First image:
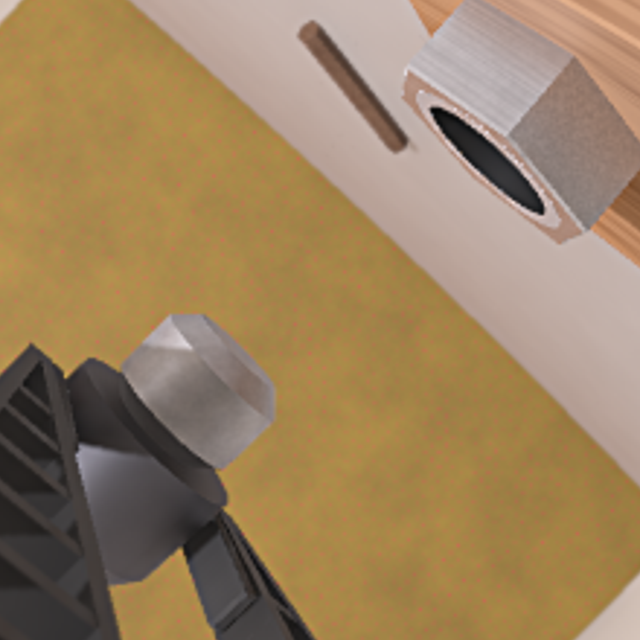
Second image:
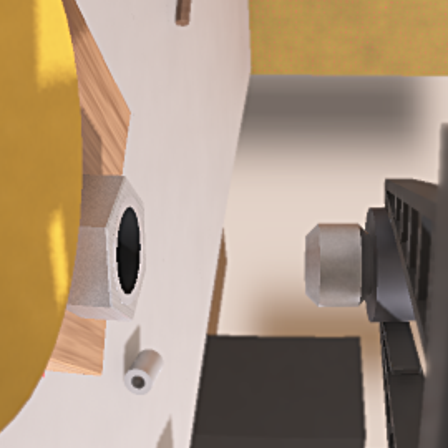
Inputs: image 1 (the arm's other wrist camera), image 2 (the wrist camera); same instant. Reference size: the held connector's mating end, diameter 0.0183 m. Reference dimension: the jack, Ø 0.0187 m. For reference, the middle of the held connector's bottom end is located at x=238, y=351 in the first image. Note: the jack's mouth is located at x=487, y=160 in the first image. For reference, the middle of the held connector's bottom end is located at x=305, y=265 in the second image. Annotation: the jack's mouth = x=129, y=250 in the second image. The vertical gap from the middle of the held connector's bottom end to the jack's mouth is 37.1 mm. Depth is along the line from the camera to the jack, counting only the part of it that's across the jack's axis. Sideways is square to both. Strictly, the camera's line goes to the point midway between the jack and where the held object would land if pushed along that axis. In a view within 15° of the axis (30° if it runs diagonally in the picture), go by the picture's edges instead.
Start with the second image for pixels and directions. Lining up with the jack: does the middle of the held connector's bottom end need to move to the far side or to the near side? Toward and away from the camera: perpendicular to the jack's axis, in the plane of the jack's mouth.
Near side
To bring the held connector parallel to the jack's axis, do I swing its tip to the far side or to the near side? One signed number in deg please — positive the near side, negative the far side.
-2
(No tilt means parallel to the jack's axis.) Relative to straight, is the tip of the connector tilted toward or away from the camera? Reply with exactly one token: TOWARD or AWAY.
TOWARD
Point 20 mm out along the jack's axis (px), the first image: x=375, y=284
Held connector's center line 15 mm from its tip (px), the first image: x=152, y=435
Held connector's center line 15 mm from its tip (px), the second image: x=374, y=264
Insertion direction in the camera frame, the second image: [-1.00, -0.01, 0.00]
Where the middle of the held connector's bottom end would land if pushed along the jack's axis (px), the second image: x=137, y=260
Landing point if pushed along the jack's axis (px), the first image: x=445, y=128
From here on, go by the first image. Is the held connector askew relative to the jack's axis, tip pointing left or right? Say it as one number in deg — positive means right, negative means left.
1
